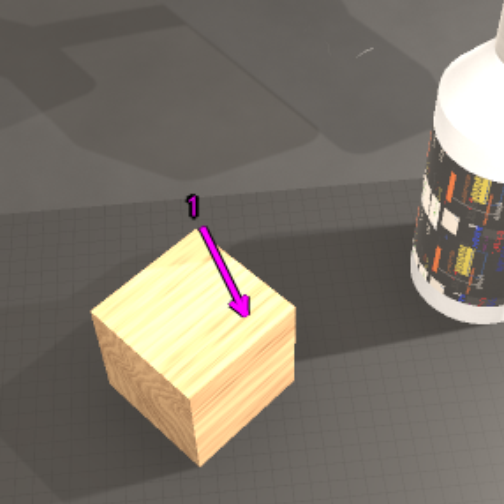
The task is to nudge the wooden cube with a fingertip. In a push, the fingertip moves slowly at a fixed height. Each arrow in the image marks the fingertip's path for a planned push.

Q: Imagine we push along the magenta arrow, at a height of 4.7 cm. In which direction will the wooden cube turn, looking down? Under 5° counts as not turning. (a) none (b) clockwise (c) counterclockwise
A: b
